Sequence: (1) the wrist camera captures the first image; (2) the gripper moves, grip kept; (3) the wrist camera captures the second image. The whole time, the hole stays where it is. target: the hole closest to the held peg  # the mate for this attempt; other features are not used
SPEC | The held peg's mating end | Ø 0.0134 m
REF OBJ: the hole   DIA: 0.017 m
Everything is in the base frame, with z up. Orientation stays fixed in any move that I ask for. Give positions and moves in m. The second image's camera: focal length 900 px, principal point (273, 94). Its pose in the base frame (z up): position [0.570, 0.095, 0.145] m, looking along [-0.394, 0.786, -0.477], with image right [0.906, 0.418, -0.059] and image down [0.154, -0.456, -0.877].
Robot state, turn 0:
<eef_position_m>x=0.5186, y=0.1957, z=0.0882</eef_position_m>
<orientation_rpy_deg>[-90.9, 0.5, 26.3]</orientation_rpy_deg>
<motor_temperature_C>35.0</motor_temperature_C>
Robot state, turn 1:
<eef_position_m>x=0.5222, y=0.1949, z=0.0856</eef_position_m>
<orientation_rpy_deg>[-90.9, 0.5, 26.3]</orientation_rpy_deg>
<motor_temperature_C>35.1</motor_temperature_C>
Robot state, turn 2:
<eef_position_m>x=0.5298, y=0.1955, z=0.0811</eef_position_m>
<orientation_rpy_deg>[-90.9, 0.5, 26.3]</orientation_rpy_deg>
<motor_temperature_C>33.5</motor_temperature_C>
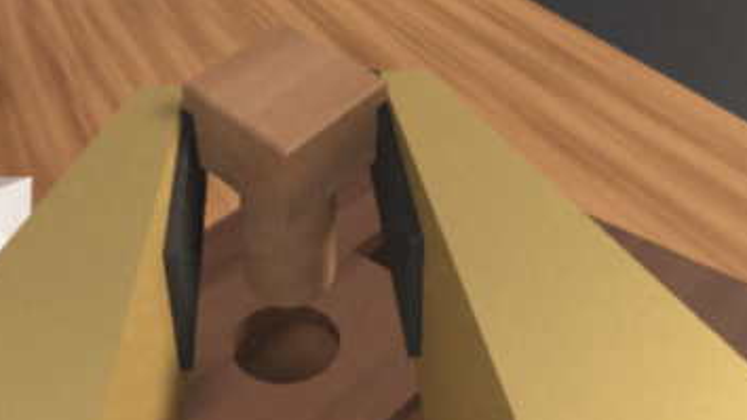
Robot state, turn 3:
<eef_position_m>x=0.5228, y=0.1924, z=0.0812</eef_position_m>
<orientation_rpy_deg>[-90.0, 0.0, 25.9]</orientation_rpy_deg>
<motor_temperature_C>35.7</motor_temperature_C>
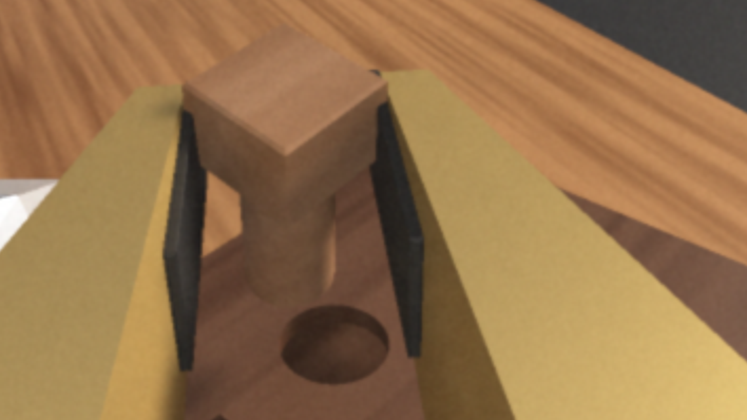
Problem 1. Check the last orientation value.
[-90.0, 0.0, 25.9]
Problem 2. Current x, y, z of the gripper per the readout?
x=0.5228, y=0.1924, z=0.0812
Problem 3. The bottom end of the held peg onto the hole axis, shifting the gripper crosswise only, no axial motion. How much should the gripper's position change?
x=0.0073, y=-0.0010, z=0.0000
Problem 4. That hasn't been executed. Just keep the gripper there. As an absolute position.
x=0.5228, y=0.1924, z=0.0812
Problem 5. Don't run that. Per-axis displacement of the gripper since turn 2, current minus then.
x=-0.0070, y=-0.0031, z=0.0001
